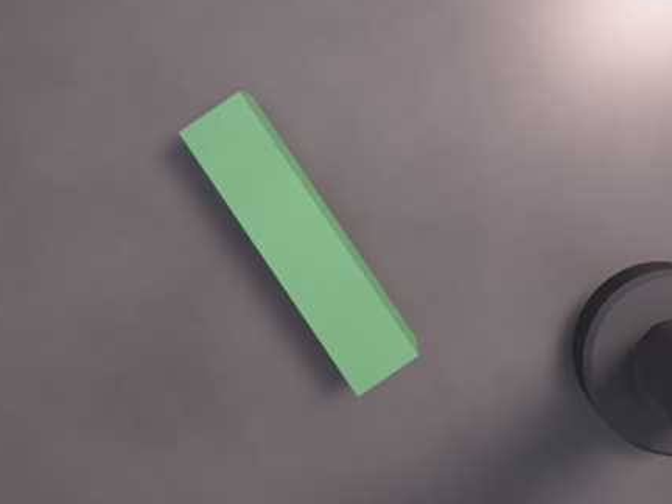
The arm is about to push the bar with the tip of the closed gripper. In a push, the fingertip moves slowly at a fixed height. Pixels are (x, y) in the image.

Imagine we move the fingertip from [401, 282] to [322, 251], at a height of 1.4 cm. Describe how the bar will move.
It slides, and turns clockwise by about 10° (seen from above).
